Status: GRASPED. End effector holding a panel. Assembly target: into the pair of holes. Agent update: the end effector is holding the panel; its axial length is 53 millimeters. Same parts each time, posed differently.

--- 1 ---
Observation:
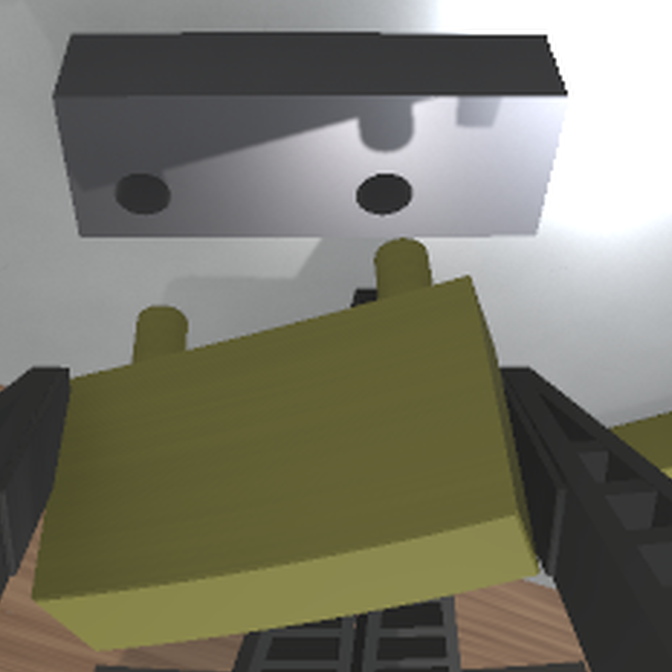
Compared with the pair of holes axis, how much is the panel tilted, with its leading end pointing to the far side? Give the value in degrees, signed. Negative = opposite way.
4

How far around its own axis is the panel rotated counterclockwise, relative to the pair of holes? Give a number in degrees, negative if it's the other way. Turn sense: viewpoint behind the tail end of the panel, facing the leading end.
21

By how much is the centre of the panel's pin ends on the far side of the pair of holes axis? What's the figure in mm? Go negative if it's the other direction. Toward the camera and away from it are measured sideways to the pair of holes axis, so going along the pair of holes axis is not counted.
5.2

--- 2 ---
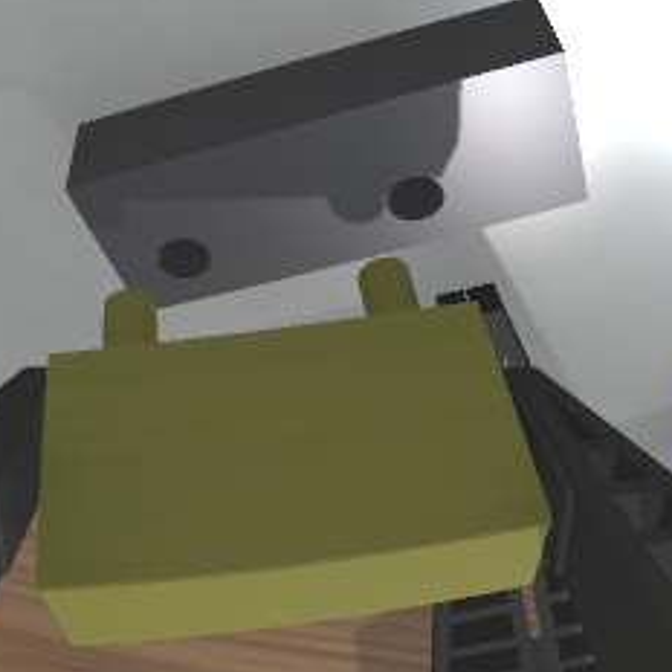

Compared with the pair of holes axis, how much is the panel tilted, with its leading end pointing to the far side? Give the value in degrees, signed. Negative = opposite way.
1

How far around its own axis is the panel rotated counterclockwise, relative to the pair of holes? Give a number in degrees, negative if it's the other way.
-15

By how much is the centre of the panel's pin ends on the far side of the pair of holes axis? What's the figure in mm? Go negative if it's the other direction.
2.0
